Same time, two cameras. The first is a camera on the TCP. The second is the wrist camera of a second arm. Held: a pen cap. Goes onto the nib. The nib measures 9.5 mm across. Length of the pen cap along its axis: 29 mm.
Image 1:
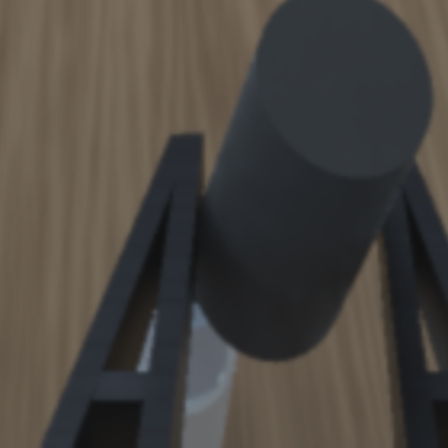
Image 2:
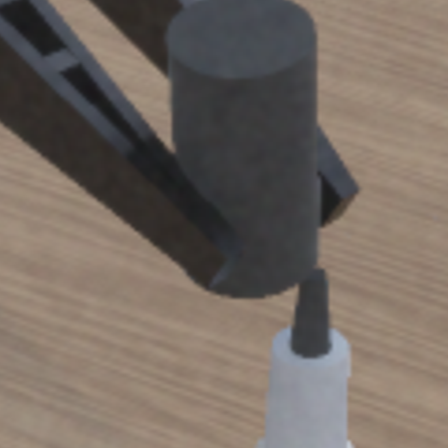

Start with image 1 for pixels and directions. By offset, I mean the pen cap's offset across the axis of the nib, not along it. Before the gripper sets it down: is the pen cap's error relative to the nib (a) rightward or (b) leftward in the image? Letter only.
a

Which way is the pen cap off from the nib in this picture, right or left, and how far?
Right, 6.8 mm

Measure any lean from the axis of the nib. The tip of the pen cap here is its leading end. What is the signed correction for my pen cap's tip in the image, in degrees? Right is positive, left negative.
7°

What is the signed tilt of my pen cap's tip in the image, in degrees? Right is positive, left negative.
-7°

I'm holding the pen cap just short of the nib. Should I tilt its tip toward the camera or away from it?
Away from the camera.

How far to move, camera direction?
3.2 mm away from the camera.

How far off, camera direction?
3.2 mm too close to the camera.

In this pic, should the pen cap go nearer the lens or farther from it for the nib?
Farther
